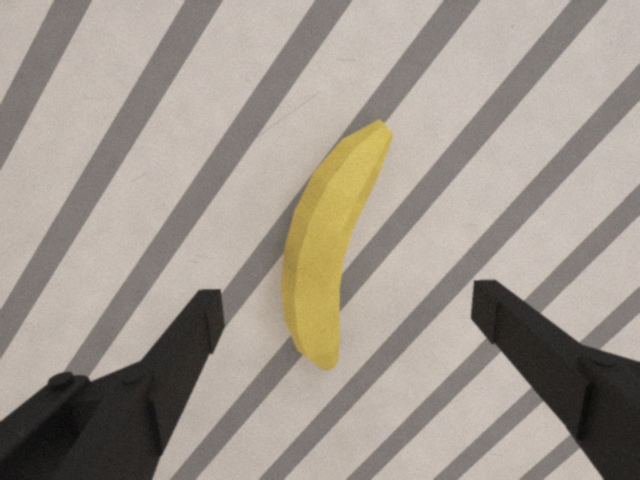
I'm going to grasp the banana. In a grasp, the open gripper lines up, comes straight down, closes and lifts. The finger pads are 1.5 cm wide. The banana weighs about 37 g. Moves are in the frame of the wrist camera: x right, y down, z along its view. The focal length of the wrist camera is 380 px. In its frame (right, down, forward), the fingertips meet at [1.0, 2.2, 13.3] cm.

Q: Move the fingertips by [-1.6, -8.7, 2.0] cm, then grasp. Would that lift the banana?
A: No
